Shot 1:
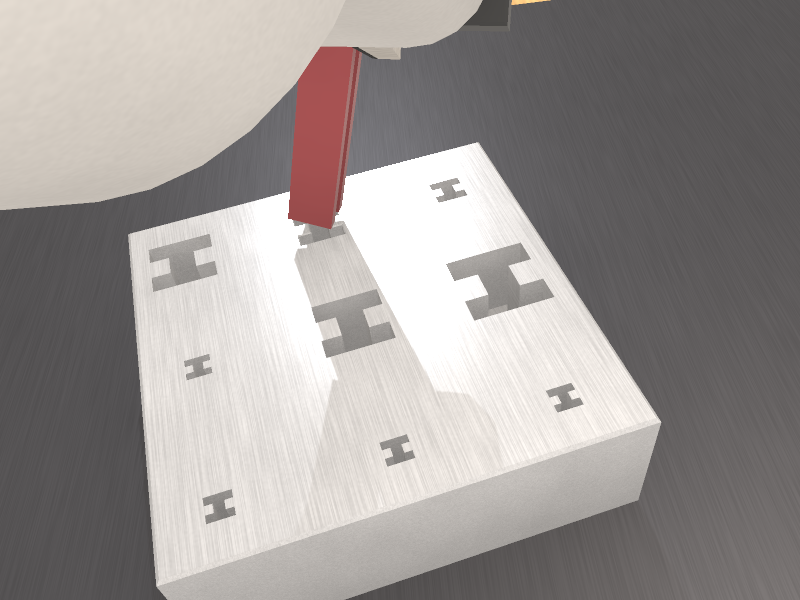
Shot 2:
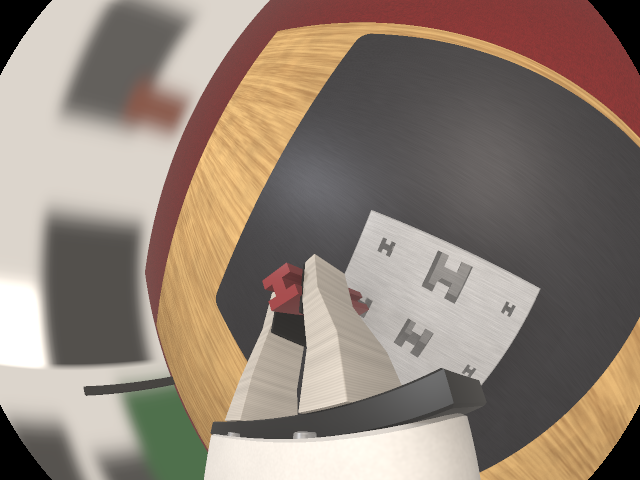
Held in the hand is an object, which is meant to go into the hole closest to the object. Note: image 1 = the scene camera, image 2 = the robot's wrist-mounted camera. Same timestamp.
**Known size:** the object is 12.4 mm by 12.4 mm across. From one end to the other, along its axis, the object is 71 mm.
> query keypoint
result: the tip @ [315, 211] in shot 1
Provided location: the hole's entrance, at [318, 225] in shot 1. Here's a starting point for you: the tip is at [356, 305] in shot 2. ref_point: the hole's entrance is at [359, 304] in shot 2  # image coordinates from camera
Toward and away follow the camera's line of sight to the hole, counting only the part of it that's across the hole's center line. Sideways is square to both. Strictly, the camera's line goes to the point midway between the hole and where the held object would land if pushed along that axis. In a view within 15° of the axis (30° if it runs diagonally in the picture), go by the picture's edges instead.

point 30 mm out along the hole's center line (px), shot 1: [298, 138]
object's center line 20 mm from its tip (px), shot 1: [321, 150]
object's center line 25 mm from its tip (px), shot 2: [338, 301]
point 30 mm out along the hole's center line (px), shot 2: [332, 313]
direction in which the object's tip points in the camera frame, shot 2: [0.50, 0.34, 0.79]
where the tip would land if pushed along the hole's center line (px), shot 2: [359, 304]
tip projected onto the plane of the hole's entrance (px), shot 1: [318, 225]
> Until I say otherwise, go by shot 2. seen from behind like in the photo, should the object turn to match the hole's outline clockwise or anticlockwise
anticlockwise
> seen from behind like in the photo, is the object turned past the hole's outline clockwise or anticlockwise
clockwise
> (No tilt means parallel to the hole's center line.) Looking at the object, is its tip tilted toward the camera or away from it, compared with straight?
away
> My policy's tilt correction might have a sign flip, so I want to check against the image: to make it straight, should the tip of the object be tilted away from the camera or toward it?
The tip should be tilted toward the camera.
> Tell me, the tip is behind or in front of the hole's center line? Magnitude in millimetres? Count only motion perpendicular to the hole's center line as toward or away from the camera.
0.1 mm in front
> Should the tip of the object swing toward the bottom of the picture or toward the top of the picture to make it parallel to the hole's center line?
up
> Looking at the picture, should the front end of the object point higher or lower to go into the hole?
higher
